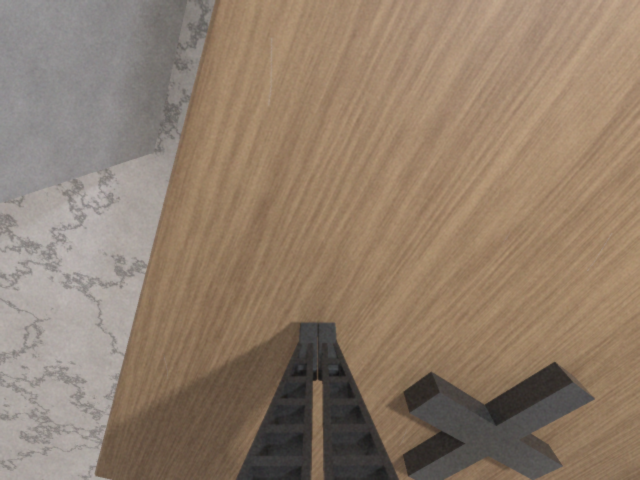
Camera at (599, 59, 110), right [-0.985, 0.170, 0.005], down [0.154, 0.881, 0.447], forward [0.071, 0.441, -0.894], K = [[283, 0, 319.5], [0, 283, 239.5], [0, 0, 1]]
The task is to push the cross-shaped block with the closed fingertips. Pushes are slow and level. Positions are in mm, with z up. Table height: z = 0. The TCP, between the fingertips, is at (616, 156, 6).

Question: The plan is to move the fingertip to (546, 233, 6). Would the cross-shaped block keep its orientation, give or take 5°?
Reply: Yes
